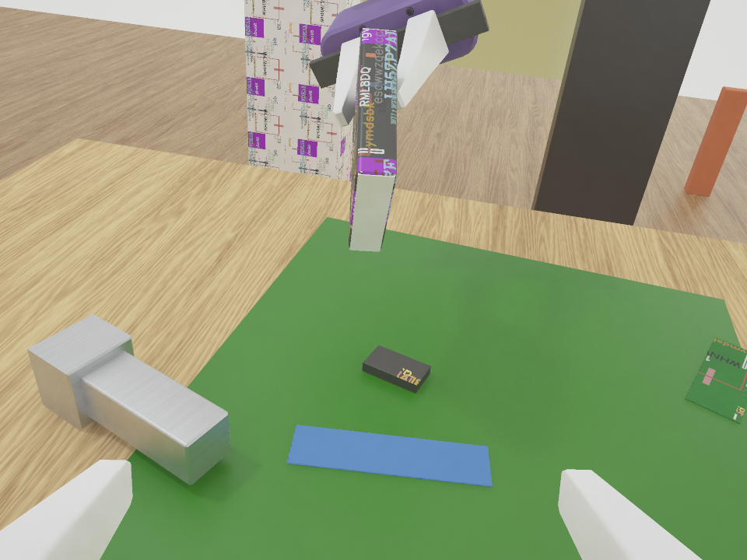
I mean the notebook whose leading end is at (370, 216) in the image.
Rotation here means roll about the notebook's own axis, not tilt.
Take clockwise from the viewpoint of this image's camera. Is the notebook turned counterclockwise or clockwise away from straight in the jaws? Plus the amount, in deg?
31 deg clockwise
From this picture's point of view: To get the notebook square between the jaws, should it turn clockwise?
No
